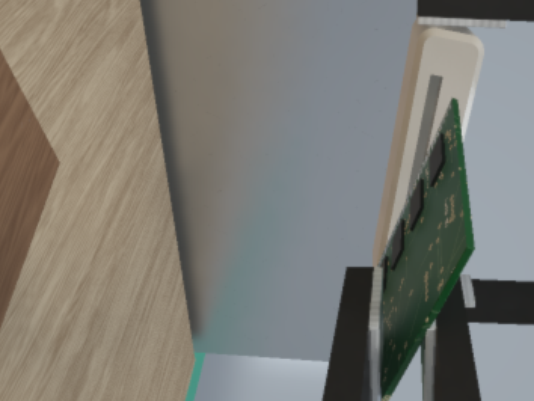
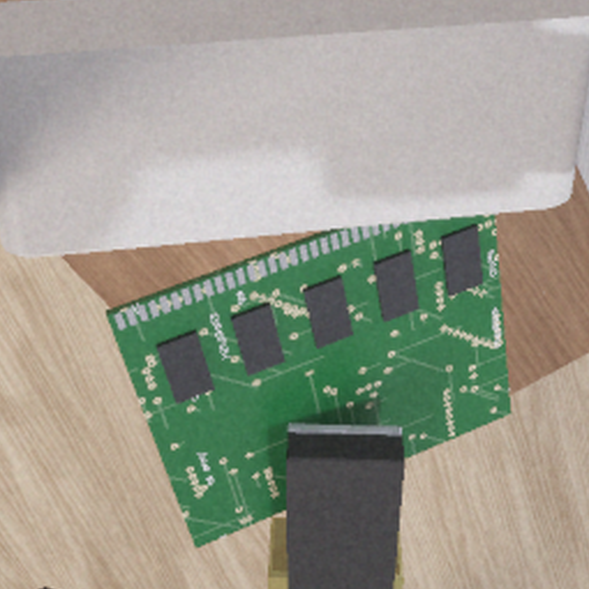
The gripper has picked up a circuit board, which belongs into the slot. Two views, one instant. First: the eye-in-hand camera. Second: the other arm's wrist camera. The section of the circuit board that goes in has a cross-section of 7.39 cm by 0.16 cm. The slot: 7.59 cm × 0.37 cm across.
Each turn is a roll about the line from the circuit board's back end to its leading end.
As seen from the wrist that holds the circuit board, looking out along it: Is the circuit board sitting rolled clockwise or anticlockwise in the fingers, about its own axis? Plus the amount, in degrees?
Clockwise, 20.4°

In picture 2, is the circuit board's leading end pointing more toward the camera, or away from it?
Toward

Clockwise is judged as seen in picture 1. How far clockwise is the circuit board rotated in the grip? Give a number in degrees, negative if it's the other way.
20.4

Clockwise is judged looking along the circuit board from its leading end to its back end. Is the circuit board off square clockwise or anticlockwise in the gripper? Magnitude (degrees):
Anticlockwise, 20.4°

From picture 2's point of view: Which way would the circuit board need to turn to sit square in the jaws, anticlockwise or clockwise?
Clockwise
